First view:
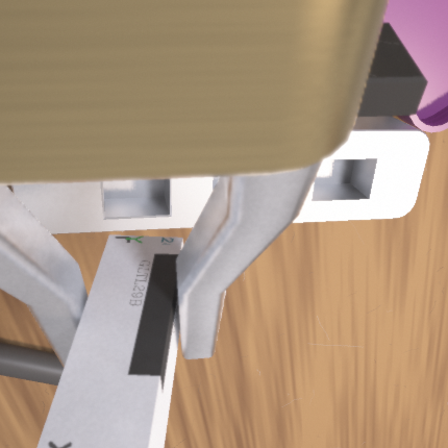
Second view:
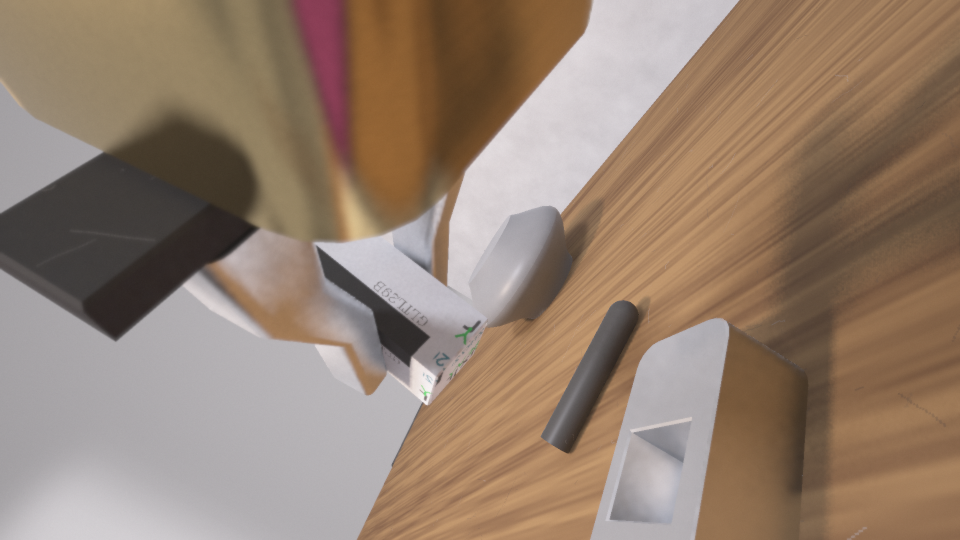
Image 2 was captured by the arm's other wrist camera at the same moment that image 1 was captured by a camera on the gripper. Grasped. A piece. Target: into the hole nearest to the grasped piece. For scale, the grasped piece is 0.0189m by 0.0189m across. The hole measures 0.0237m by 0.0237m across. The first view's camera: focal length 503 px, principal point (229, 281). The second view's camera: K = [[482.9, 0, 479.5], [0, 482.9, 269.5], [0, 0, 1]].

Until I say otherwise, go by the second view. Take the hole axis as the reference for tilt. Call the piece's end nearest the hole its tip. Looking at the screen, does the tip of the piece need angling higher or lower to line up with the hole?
Higher
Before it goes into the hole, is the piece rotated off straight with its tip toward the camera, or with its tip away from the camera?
It's rotated with its tip toward the camera.
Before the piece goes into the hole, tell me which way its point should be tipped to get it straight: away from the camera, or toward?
Away
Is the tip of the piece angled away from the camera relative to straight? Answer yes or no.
no
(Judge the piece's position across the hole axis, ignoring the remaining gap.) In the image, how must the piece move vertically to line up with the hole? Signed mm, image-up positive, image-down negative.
+0.8 mm
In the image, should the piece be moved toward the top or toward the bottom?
Top
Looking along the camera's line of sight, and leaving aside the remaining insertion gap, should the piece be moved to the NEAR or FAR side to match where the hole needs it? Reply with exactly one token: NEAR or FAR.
NEAR
